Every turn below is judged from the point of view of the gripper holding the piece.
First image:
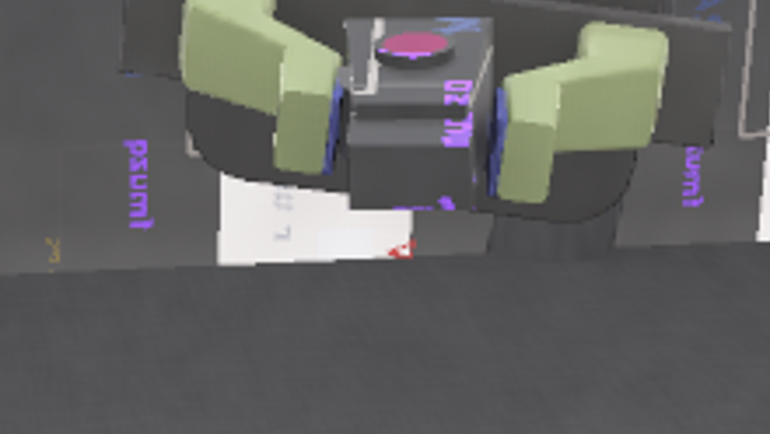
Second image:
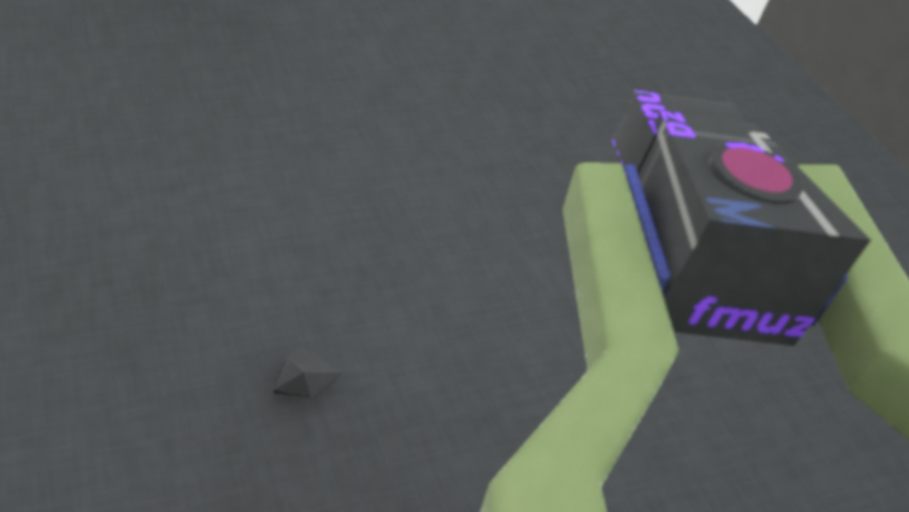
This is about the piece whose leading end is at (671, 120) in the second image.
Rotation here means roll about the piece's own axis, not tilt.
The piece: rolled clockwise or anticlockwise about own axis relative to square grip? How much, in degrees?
Clockwise, 9°
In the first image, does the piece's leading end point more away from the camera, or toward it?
Toward
